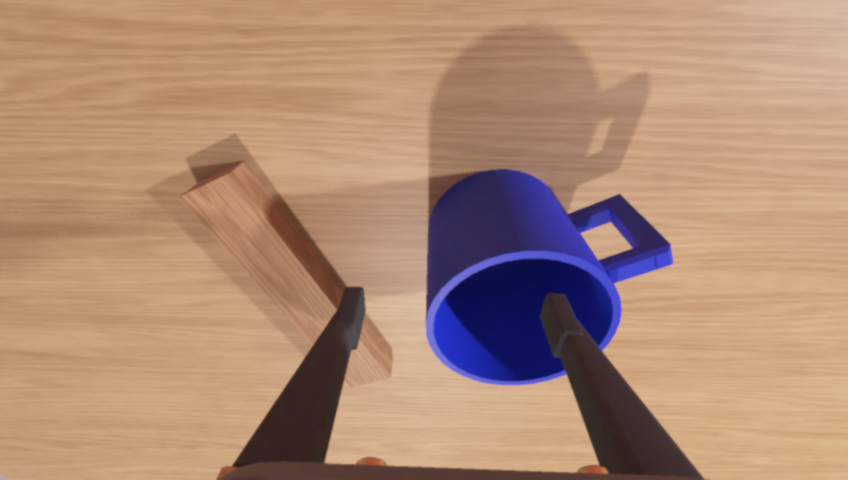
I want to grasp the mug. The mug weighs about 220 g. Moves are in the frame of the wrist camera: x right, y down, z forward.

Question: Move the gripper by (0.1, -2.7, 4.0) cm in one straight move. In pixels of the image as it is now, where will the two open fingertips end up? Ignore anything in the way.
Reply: (383, 222) and (513, 226)

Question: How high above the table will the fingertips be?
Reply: 6.1 cm

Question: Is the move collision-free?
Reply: No

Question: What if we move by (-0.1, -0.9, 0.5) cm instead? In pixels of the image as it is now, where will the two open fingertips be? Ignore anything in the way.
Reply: (363, 270) and (534, 276)

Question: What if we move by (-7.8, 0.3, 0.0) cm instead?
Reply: (121, 307) and (298, 314)

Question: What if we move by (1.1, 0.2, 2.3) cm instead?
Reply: (404, 293) and (550, 298)

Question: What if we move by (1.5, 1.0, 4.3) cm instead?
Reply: (415, 304) and (543, 308)

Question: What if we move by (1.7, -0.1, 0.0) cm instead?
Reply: (416, 295) and (594, 302)

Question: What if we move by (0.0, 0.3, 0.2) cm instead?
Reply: (366, 305) and (540, 312)

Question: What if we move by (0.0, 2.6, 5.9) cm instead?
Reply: (385, 330) and (501, 334)

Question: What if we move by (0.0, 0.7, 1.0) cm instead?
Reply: (370, 313) and (532, 319)
